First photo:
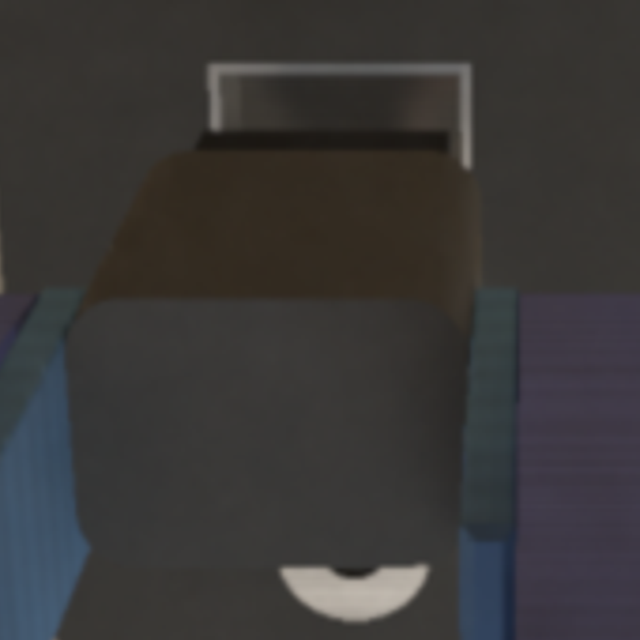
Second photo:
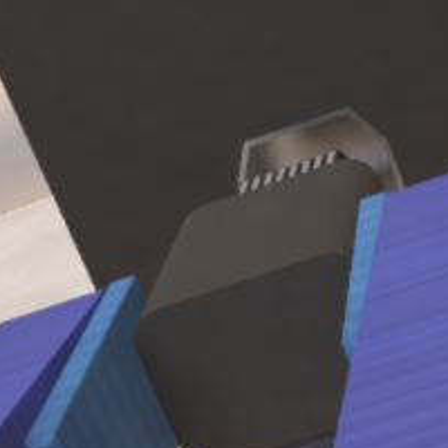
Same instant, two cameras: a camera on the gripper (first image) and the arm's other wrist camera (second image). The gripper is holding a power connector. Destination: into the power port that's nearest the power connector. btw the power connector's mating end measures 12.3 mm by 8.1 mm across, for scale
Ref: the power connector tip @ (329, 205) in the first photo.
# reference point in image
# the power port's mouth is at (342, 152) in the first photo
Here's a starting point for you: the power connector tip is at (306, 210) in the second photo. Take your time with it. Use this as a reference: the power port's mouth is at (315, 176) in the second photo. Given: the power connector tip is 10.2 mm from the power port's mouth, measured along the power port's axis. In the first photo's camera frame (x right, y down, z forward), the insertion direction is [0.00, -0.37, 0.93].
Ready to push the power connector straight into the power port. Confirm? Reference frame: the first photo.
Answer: Yes. It's lined up and straight, so push it straight in.

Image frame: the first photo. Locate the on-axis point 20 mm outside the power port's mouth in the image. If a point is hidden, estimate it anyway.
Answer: (313, 263)

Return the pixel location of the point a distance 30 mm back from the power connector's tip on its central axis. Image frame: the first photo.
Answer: (273, 419)

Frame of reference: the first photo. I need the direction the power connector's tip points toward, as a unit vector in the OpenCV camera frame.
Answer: [0.00, -0.37, 0.93]

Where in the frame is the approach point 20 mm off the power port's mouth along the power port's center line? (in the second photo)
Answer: (298, 249)

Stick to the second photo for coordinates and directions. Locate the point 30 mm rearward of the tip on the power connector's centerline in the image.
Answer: (273, 350)

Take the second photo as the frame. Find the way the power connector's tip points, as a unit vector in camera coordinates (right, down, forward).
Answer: [0.00, -0.37, 0.93]

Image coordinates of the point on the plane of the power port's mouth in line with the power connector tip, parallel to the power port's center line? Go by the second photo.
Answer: (315, 176)

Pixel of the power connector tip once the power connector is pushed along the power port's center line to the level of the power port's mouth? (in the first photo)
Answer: (342, 153)
